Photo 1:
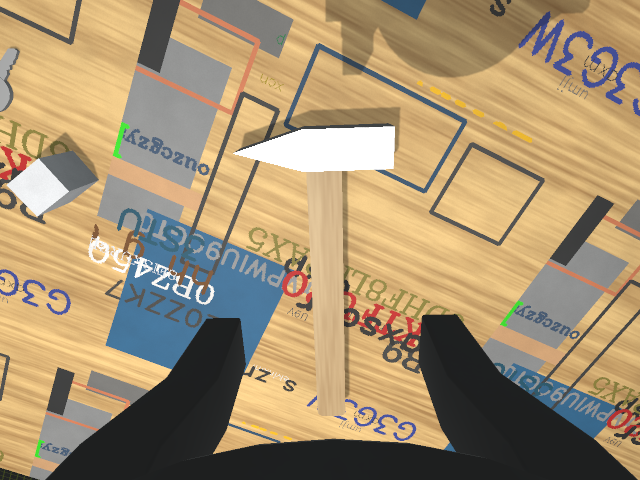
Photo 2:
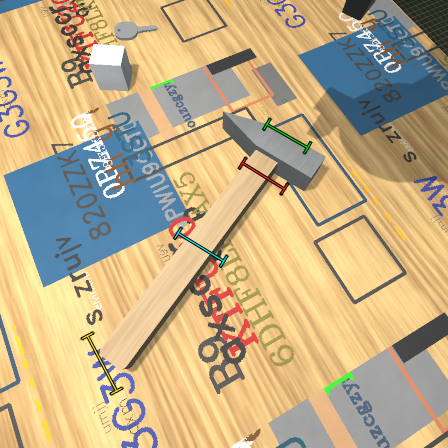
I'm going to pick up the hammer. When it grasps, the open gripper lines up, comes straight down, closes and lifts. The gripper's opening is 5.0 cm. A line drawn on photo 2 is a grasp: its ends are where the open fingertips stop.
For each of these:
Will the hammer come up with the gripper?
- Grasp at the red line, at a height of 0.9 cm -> Yes
